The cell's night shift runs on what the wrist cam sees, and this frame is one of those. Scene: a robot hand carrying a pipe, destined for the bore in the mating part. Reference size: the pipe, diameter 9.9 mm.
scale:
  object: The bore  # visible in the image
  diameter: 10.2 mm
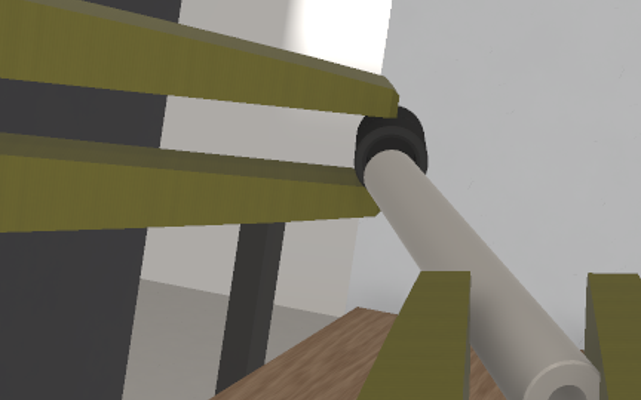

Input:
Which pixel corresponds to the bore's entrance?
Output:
(391,162)

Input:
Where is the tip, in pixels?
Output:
(390,175)

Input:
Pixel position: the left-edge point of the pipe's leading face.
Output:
(363,177)

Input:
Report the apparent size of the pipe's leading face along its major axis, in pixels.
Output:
54 px

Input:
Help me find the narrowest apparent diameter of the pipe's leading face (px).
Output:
50 px

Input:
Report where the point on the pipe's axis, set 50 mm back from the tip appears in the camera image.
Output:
(454,259)

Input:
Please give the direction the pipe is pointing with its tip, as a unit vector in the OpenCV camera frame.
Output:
[-0.28, -0.15, 0.95]

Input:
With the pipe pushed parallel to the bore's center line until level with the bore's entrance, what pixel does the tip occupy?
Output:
(389,150)

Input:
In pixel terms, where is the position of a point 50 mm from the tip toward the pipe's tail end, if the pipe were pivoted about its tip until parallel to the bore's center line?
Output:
(392,260)

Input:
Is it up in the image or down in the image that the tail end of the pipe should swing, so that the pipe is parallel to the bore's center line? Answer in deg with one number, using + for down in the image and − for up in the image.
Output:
-0.6

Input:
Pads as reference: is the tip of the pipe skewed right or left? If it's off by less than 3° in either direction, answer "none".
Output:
Left

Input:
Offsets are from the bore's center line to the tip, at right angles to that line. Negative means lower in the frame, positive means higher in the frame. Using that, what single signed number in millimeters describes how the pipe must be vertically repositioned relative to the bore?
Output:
-2.5 mm

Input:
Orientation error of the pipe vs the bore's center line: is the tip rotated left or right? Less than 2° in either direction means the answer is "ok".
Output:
Left

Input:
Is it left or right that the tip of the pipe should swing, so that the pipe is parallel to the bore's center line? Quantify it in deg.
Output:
Right, 10.4°
